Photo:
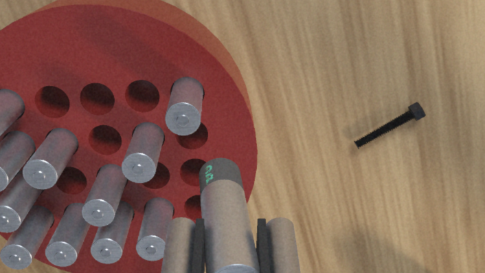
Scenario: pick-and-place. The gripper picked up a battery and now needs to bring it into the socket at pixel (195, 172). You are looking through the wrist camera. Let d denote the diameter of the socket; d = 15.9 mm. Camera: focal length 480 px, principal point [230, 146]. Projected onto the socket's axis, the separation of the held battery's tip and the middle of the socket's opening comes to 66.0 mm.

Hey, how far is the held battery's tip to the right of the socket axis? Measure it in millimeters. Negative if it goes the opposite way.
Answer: 10
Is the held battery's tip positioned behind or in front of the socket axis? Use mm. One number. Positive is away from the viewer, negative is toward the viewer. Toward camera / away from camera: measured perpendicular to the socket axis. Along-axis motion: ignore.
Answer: -36
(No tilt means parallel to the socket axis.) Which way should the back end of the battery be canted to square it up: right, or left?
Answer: It should be canted left.
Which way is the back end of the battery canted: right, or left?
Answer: It's canted right.
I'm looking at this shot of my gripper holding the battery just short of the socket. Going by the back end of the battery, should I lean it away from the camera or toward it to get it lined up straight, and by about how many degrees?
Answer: Toward the camera, 5°
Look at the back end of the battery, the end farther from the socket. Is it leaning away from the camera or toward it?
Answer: Away
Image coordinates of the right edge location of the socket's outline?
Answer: [211, 173]
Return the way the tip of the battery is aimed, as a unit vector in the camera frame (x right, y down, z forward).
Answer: [-0.10, -0.52, 0.85]
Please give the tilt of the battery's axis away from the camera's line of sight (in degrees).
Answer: 35°
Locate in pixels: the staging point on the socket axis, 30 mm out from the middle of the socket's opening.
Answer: [192, 205]
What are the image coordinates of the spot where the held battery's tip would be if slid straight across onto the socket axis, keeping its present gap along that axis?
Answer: [188, 257]
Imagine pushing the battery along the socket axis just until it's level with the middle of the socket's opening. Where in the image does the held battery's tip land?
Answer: [219, 106]
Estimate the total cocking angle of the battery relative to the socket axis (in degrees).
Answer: 7°
